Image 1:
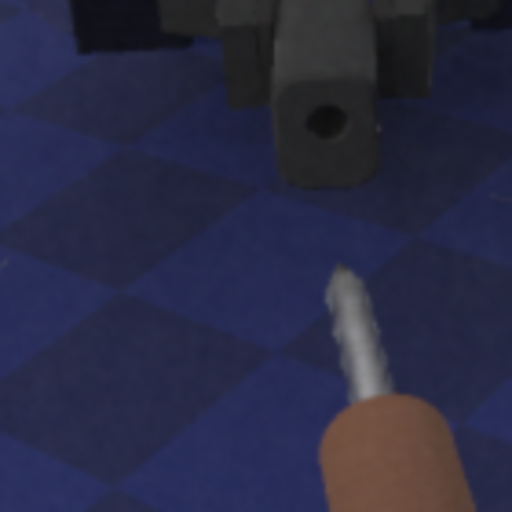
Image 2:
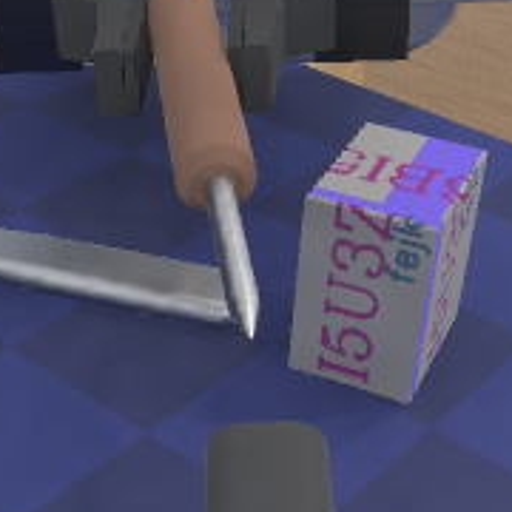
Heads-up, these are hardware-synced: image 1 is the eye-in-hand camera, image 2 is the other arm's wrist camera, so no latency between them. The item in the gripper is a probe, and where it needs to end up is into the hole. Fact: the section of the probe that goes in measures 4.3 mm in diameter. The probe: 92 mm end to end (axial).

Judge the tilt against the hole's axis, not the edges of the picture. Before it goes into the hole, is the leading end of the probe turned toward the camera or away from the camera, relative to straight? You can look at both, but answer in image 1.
away
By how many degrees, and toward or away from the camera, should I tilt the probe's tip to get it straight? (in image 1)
5 degrees, toward the camera.
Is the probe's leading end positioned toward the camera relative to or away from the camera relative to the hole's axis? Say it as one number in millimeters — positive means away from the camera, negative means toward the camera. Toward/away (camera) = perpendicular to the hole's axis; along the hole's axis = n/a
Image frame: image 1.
3.3
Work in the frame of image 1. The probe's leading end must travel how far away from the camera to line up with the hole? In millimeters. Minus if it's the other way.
-3.3
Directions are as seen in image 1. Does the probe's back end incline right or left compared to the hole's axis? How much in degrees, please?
Right, 7°
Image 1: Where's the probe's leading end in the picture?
(339, 265)
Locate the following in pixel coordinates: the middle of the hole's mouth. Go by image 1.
(327, 123)
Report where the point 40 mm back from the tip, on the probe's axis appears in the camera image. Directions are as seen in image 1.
(393, 479)
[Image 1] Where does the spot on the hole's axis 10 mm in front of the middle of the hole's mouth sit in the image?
(327, 164)
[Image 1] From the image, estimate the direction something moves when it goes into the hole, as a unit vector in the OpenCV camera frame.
[0.00, -0.56, 0.83]
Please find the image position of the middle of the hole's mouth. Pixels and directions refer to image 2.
(264, 464)
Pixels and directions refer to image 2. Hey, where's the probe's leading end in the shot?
(250, 339)
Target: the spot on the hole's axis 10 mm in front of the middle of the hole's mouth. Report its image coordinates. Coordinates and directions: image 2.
(262, 403)
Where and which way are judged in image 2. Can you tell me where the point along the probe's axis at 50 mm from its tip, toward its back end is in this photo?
(205, 126)
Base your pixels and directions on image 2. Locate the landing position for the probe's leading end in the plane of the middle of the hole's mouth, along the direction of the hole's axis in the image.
(254, 487)
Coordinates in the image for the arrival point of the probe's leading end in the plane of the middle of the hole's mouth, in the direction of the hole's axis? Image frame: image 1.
(339, 147)
